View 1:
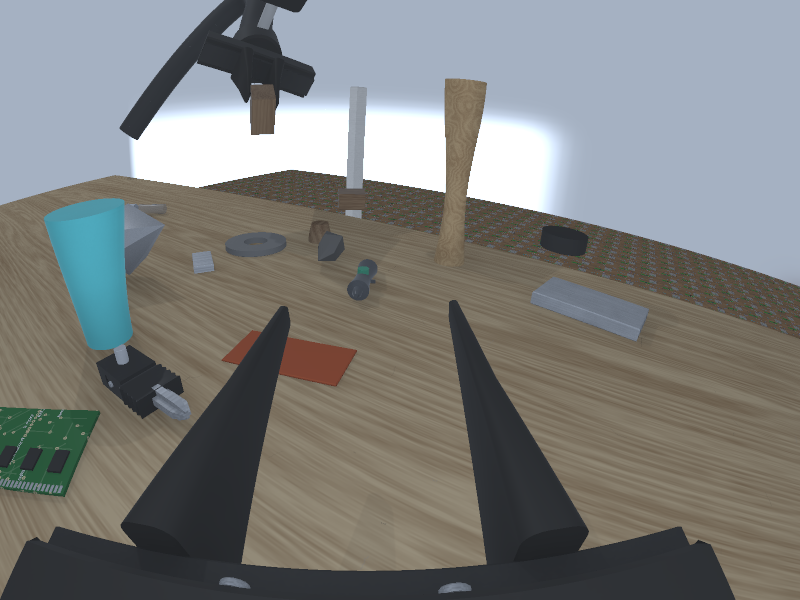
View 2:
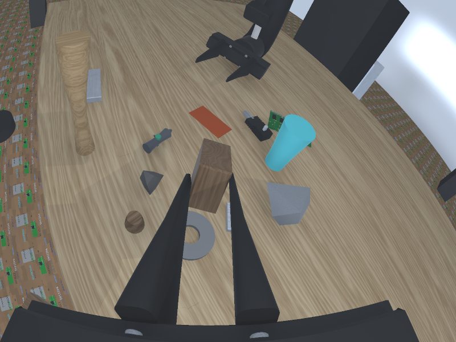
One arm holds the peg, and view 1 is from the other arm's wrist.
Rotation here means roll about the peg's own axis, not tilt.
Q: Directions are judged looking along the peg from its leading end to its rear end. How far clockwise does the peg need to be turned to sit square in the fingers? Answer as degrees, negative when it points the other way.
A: 21

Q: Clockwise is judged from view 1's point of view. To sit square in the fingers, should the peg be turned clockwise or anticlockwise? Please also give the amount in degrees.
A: Clockwise, 21°

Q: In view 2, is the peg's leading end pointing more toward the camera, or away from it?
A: Away

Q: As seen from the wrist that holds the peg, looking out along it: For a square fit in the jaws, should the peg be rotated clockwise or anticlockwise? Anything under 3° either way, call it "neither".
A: Anticlockwise
